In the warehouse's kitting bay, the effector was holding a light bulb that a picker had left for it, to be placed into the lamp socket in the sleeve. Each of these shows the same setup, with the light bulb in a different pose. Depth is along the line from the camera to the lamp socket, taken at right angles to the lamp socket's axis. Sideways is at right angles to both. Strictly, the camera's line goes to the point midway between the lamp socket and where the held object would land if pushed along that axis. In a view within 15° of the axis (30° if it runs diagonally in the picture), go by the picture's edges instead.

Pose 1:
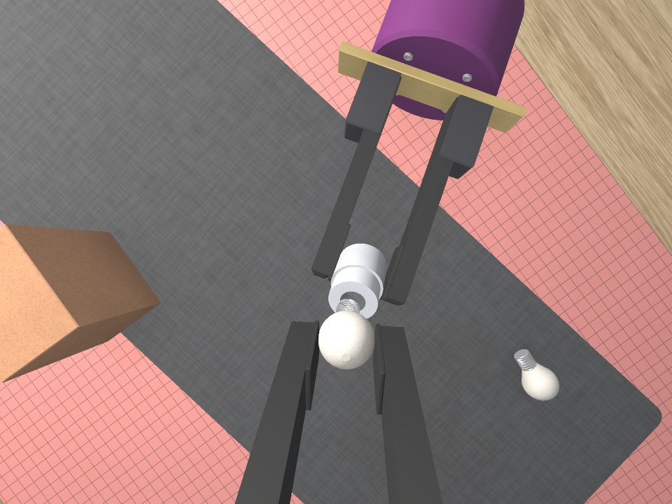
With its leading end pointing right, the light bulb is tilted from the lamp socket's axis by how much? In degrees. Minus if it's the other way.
-6

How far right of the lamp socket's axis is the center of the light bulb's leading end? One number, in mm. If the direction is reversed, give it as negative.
-1.5

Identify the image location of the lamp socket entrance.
(352, 301)

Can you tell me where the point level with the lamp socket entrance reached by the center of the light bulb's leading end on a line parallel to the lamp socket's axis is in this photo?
(349, 303)

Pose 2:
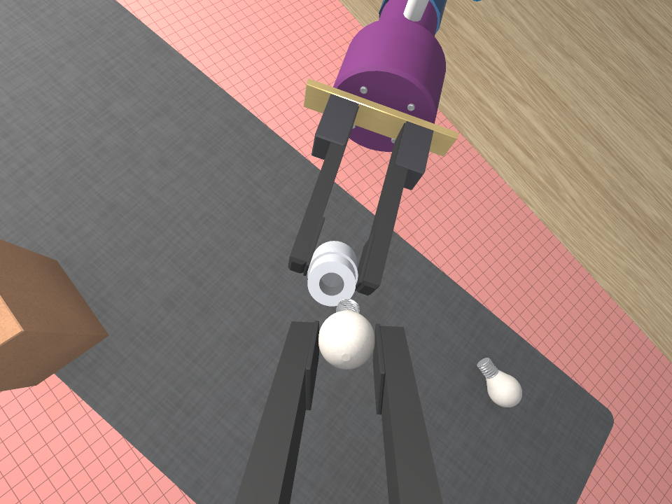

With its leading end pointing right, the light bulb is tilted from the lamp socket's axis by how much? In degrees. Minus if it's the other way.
+1

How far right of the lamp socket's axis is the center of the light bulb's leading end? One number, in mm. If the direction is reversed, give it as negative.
+9.4

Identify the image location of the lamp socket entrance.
(331, 284)

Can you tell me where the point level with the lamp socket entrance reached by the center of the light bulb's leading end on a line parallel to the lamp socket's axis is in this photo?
(348, 298)

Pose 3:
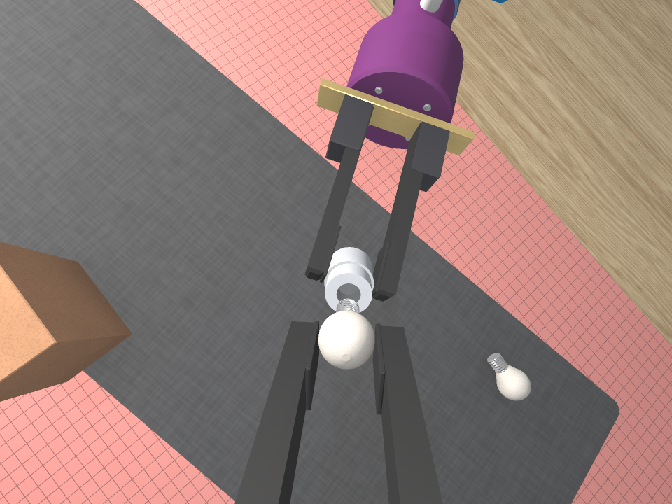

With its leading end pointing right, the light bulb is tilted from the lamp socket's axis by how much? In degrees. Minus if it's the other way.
0

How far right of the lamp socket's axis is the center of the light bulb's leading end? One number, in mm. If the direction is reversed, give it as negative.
-0.1

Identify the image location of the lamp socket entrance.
(348, 294)

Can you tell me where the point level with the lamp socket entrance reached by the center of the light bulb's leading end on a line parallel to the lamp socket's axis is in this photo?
(348, 294)

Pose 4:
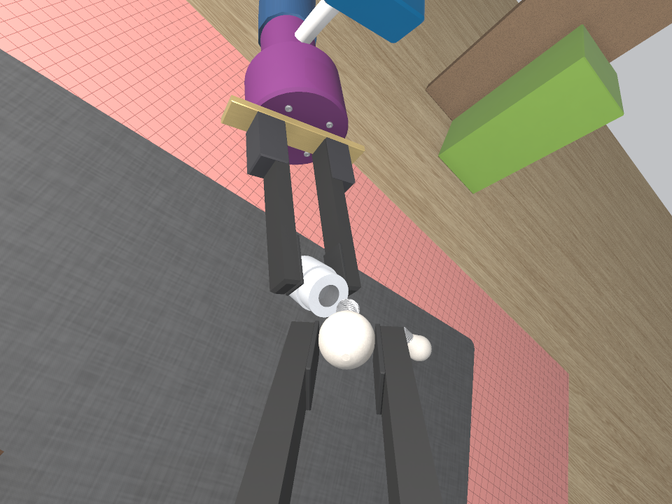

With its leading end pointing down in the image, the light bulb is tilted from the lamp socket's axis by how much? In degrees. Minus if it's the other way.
-25

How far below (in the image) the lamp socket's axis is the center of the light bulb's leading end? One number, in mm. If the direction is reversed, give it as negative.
-0.5

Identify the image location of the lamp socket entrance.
(329, 295)

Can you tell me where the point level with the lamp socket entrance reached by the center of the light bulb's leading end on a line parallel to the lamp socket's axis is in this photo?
(326, 293)

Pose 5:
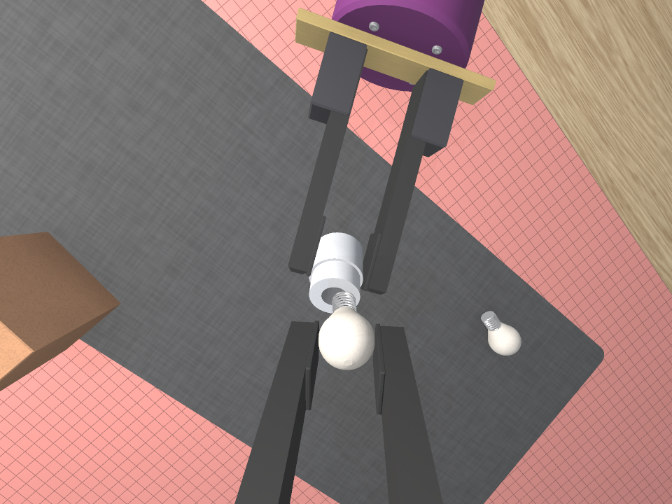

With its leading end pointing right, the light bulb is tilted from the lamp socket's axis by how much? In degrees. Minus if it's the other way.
-5

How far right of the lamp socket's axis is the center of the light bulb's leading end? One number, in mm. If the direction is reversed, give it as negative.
+4.8

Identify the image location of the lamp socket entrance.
(334, 296)

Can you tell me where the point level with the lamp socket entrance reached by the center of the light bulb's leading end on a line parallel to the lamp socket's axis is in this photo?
(343, 297)

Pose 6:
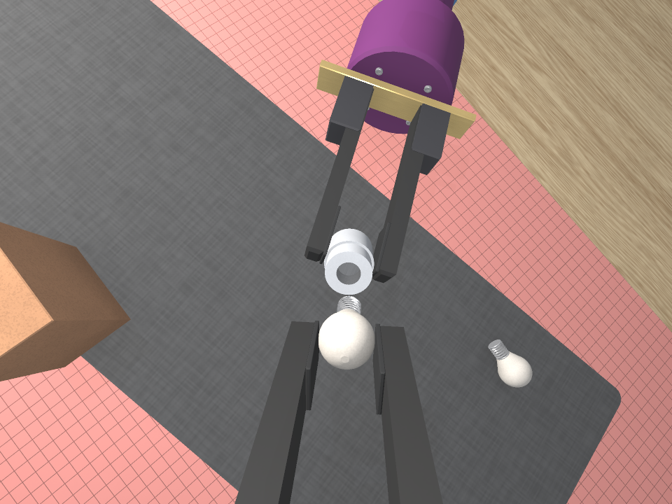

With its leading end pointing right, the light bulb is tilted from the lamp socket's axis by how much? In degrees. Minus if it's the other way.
+1

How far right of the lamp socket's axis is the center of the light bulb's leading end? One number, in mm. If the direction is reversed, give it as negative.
+1.1

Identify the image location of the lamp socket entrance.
(348, 273)

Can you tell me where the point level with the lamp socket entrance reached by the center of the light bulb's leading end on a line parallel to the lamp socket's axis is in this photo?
(349, 289)

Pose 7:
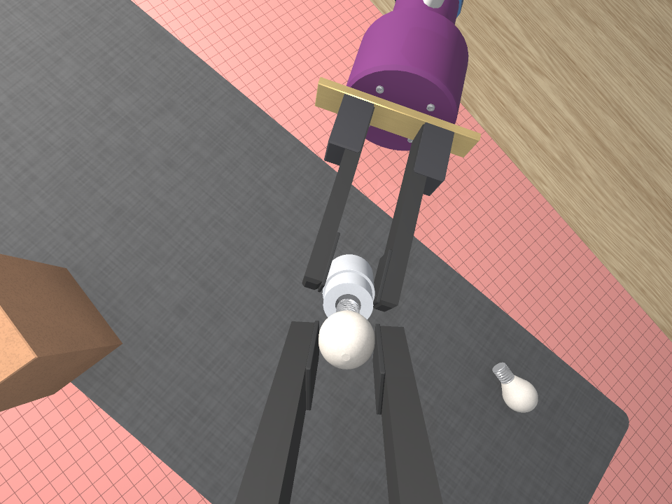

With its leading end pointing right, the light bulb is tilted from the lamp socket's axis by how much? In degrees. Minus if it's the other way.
0

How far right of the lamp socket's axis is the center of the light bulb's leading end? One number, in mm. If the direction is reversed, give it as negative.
0.0

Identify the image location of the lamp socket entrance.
(348, 305)

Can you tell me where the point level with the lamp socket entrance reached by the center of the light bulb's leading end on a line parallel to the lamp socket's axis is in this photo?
(348, 305)

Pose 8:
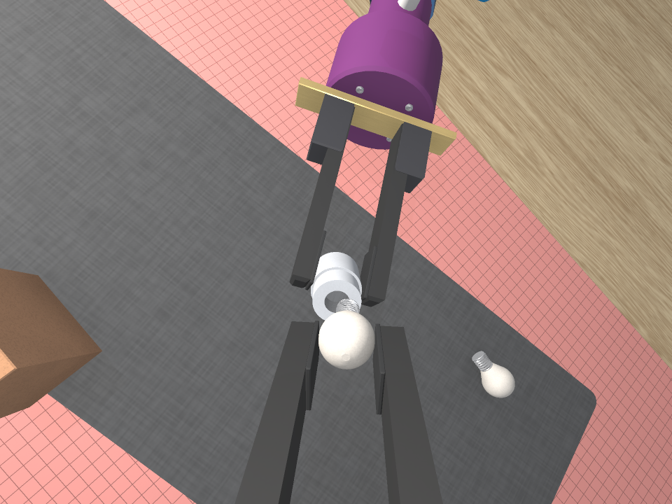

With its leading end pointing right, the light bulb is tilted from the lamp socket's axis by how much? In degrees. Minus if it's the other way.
+4

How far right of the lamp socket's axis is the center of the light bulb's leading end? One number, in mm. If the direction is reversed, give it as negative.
+5.4

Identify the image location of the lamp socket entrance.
(337, 302)

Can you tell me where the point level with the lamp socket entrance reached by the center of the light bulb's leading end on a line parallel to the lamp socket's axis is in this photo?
(347, 301)
